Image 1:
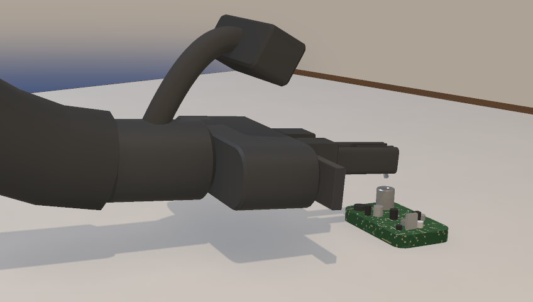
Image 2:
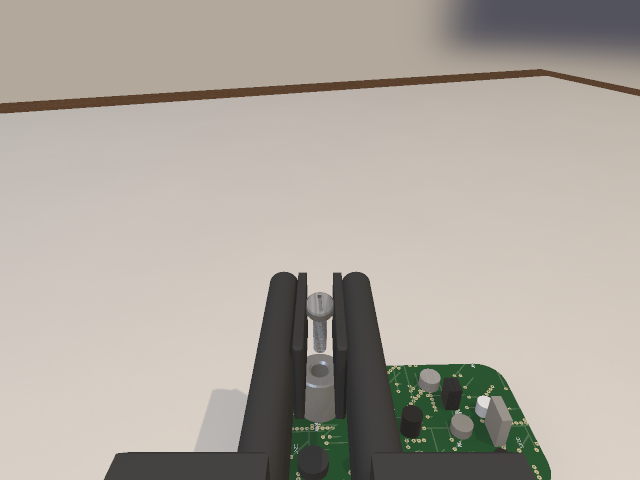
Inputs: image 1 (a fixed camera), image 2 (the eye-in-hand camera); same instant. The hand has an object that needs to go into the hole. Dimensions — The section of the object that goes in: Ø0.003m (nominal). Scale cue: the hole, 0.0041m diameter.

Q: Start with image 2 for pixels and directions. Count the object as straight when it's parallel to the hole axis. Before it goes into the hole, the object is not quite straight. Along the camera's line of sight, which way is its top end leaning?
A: Toward the camera
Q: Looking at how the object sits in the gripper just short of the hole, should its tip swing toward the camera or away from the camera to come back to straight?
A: Its tip should swing 18° toward the camera.
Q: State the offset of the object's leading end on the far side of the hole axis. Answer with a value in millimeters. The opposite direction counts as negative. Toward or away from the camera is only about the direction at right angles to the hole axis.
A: 0.0
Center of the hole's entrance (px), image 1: x=385, y=188
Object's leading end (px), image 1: x=386, y=177
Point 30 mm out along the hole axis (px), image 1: x=388, y=138
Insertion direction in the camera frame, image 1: [-0.03, 0.97, 0.23]
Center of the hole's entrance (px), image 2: x=319, y=368
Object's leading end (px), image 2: x=320, y=347
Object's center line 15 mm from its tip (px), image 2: x=320, y=310
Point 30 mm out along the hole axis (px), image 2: x=320, y=259
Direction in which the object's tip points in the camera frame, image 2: [0.00, 0.67, 0.74]
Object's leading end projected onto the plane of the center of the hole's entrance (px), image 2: x=319, y=368
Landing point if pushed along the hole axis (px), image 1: x=385, y=188
